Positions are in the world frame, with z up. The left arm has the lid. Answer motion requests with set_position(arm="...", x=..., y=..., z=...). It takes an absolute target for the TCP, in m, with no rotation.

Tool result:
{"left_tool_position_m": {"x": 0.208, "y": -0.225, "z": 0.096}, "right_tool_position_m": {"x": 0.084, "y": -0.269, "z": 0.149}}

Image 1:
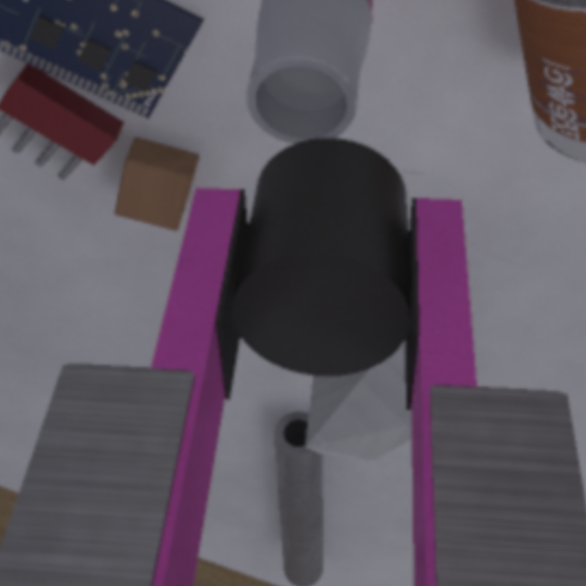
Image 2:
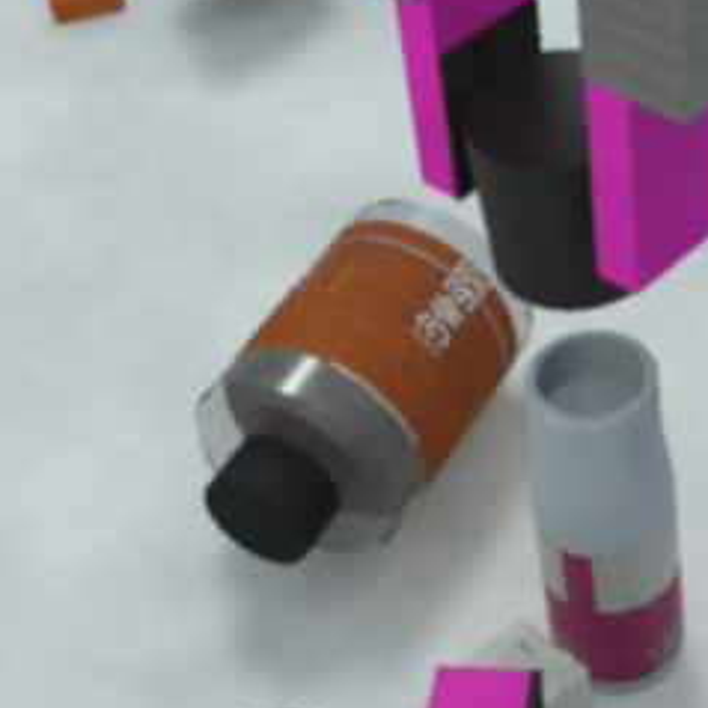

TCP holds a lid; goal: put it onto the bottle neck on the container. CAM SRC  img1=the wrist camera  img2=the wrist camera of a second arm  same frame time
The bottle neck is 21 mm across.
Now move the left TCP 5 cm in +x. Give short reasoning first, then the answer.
Now at {"x": 0.208, "y": -0.225, "z": 0.096}
Move by {"x": 0.050, "y": 0.000, "z": 0.000}
x: 0.208 + 0.050 = 0.258
y: -0.225 + 0.000 = -0.225
z: 0.096 + 0.000 = 0.096
=> set_position(arm="left", x=0.258, y=-0.225, z=0.096)
